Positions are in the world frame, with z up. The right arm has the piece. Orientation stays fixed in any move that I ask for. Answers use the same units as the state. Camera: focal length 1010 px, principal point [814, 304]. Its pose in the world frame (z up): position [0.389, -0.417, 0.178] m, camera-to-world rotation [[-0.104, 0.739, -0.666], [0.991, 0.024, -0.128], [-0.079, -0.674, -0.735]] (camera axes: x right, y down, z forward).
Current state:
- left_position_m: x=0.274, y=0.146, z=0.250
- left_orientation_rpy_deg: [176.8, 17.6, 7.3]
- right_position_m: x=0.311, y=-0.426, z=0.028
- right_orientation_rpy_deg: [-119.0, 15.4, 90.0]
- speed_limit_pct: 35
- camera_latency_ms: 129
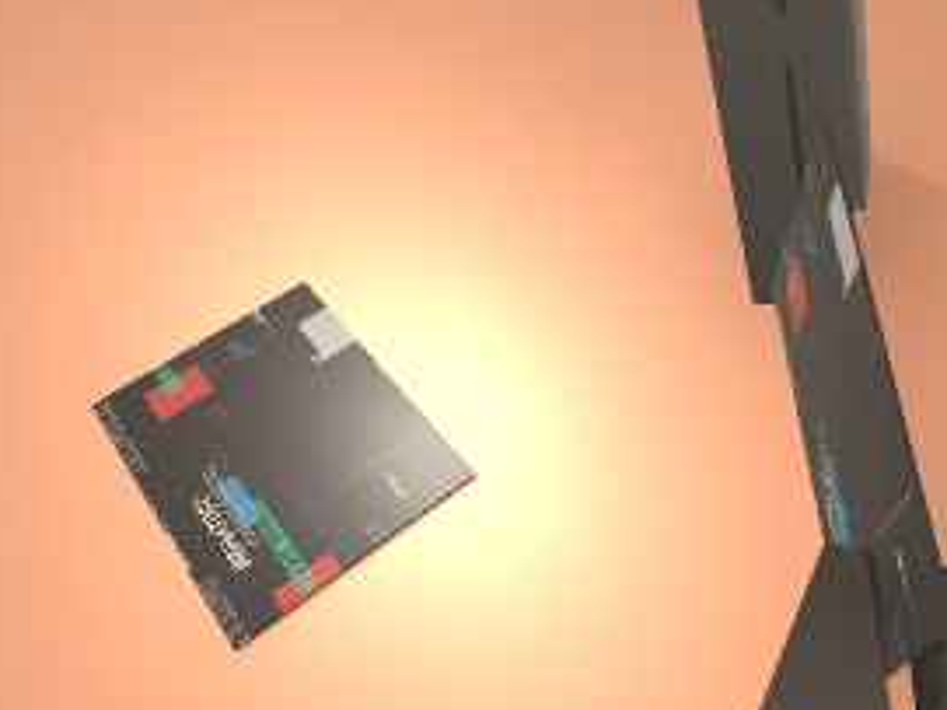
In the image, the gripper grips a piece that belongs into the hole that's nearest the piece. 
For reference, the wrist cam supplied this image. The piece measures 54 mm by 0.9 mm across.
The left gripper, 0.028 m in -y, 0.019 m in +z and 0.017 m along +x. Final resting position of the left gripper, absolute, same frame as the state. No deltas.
x=0.291, y=0.118, z=0.269
